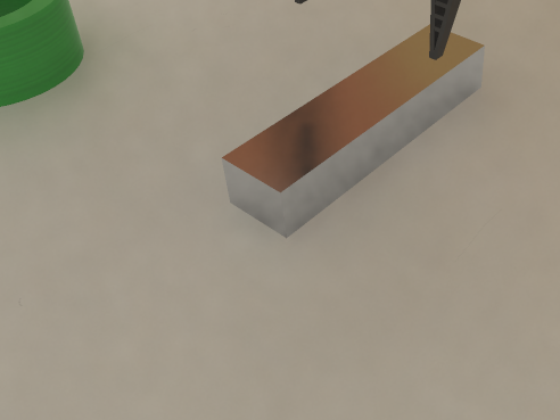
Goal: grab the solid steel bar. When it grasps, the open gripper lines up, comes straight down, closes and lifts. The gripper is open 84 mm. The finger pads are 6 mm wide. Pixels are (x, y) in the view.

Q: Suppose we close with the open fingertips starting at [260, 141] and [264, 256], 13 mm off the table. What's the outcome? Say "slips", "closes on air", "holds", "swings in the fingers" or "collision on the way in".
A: slips
